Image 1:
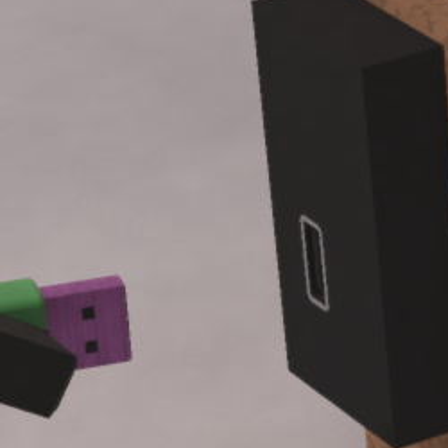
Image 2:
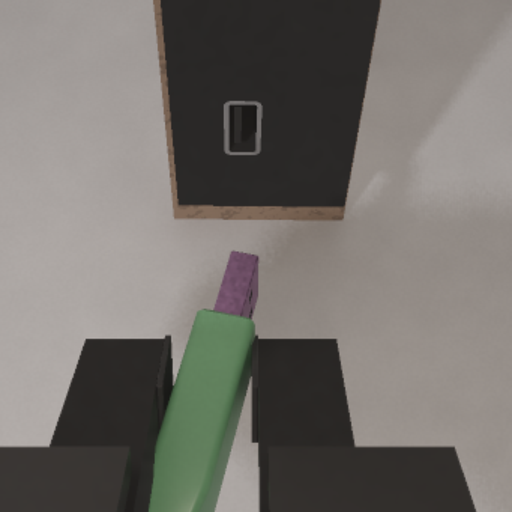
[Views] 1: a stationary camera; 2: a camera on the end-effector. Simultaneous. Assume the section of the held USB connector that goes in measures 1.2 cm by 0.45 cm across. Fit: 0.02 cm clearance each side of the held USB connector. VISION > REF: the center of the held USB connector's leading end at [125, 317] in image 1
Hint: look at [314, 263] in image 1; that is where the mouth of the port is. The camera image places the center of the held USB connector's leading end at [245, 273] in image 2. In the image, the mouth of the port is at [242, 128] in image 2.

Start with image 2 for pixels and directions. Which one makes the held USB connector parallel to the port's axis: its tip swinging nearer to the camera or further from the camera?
nearer

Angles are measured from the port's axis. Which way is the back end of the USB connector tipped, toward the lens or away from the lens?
Toward the lens

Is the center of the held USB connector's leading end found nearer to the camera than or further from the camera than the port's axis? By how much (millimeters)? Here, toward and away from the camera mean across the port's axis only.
nearer, 0.7 mm

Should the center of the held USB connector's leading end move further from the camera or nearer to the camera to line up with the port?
further

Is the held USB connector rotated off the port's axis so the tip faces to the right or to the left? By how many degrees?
right, 13.3 deg

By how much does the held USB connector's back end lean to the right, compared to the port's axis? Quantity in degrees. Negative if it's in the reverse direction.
-13.3

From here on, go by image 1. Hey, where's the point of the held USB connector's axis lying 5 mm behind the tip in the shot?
[91, 323]

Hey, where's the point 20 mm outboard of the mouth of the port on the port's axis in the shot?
[193, 299]

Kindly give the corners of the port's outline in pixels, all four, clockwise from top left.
[303, 219], [319, 230], [326, 306], [310, 295]

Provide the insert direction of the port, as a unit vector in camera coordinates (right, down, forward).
[0.82, -0.27, 0.51]

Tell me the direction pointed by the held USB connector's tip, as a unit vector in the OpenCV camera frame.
[0.93, -0.16, 0.33]

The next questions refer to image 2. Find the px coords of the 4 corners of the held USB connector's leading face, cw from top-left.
[231, 249], [259, 254], [258, 296], [232, 291]

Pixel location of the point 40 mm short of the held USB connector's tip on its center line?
[179, 500]

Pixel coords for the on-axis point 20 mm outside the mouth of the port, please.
[242, 220]

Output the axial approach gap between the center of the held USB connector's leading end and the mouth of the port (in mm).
31.0 mm

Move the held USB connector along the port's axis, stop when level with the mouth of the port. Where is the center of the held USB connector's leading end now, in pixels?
[245, 126]

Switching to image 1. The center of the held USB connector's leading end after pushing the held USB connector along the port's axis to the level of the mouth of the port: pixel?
[316, 260]

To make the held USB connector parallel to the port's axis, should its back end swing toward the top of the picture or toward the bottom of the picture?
down

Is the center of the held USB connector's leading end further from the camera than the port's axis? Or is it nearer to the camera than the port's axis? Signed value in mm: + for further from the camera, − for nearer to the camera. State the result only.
-0.8

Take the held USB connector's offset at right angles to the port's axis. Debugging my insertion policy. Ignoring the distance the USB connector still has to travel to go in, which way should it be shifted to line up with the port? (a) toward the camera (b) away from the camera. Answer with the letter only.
b
